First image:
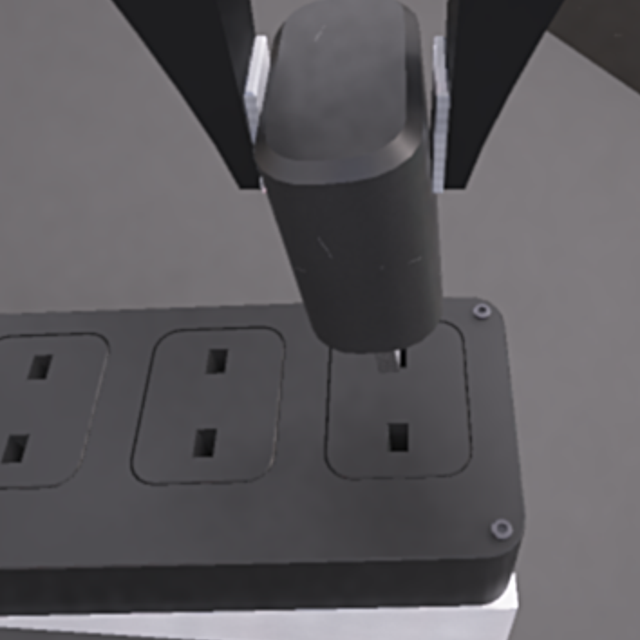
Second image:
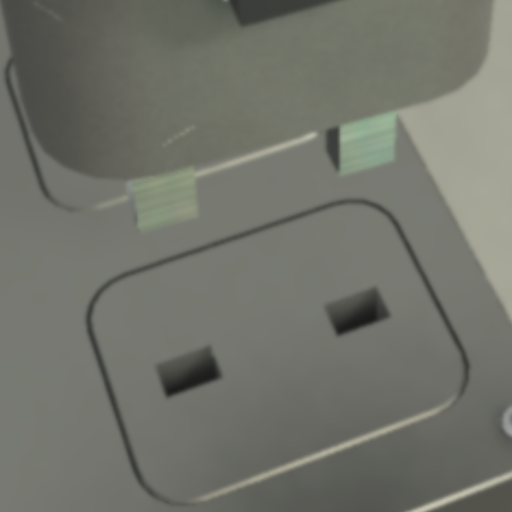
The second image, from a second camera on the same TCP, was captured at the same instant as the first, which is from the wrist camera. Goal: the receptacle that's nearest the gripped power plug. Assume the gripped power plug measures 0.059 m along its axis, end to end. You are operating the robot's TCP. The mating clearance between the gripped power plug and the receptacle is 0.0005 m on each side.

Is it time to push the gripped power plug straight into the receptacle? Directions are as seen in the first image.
No. Swing the gripped power plug's rear end 4 degrees right and 5 degrees closer to the camera, pivoting on its tip. Shift the gripped power plug 1 mm closer to the camera. Then slide it straight in.

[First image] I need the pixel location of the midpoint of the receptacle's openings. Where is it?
(397, 394)

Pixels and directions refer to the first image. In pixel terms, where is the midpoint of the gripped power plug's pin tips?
(389, 316)

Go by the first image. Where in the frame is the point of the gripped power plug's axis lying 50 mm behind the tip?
(349, 116)

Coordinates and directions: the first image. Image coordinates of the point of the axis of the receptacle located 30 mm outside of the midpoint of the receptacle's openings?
(390, 324)

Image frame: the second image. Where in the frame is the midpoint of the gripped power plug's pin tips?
(263, 185)

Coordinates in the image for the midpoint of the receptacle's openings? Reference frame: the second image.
(273, 340)

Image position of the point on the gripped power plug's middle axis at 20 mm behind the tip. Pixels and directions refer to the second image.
(257, 46)

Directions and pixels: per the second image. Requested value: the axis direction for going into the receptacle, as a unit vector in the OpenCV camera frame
[0.04, 0.63, 0.78]

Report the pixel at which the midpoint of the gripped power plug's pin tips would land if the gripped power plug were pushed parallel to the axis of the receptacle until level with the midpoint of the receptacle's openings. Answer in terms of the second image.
(283, 337)

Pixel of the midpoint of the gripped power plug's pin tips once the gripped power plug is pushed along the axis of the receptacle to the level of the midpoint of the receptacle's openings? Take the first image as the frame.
(397, 390)
